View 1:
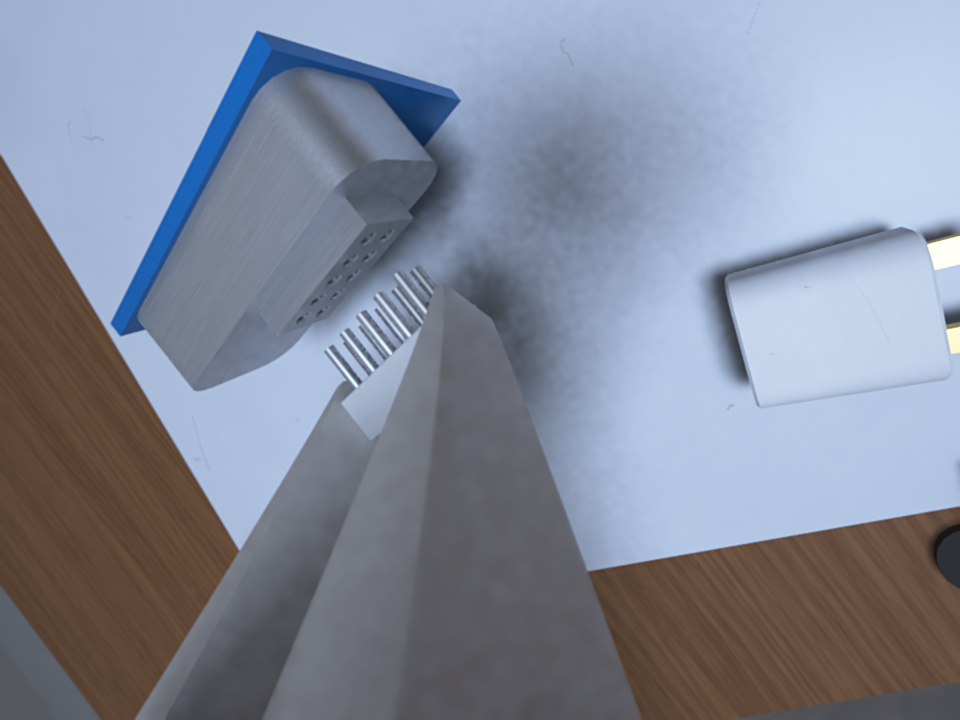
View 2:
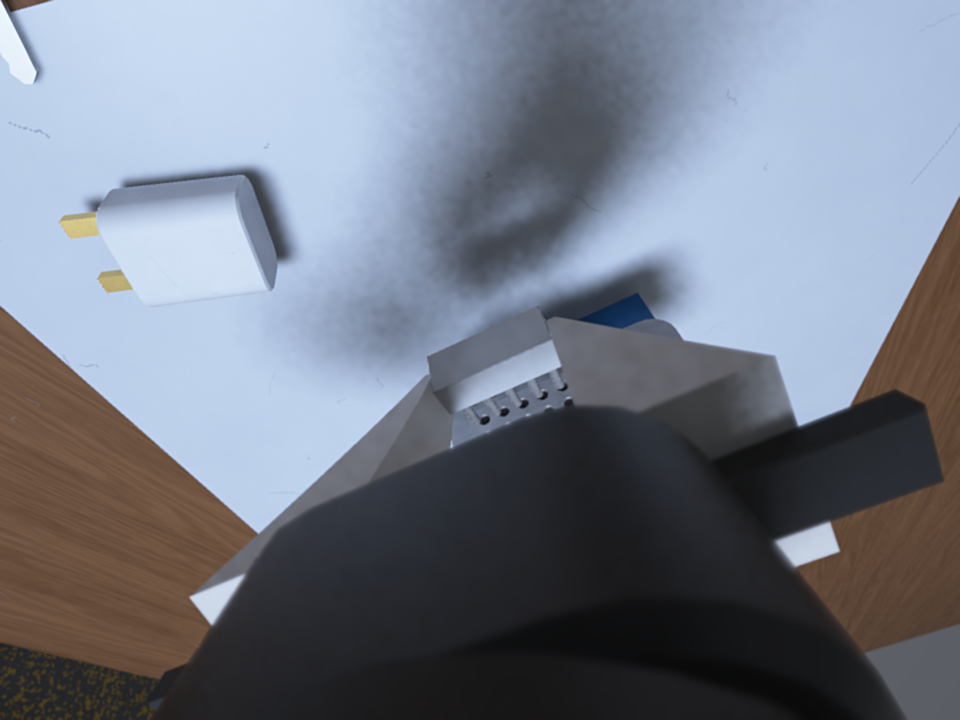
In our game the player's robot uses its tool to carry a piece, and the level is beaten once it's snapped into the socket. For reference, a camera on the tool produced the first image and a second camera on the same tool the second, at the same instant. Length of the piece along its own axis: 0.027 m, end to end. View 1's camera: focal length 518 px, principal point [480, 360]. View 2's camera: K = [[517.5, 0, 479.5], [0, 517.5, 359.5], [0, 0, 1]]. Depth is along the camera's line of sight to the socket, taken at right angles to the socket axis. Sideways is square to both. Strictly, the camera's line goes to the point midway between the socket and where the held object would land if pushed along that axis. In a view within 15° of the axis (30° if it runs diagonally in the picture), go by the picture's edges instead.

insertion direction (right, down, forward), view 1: [-0.63, -0.78, 0.02]
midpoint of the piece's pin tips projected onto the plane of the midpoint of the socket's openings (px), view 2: [525, 411]
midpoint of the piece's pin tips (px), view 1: [370, 310]

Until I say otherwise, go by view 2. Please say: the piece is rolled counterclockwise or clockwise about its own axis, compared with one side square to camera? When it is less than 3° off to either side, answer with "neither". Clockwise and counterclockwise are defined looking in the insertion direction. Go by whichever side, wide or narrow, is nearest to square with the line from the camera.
clockwise
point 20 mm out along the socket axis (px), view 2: [506, 380]
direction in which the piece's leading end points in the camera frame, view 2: [0.39, 0.60, 0.70]
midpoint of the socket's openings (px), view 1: [343, 278]
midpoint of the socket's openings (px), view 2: [525, 411]
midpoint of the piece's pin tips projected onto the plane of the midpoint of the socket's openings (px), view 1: [344, 278]
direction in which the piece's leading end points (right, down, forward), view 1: [-0.62, -0.78, 0.02]

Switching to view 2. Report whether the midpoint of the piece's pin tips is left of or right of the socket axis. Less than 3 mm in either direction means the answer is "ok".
ok
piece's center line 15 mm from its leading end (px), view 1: [405, 355]
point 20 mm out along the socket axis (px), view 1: [391, 337]
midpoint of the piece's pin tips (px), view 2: [515, 394]
